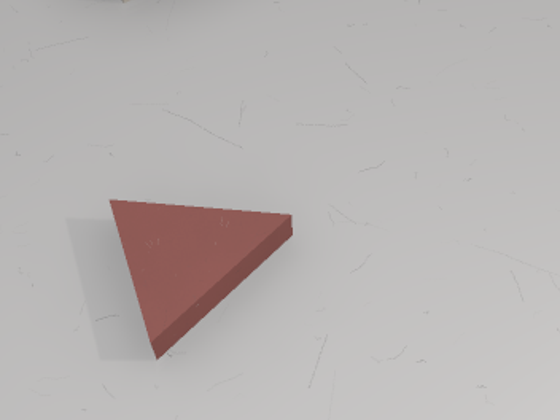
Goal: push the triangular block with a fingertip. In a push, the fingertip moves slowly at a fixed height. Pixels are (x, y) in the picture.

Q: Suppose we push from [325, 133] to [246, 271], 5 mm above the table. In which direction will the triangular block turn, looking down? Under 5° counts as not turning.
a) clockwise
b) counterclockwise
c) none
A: a
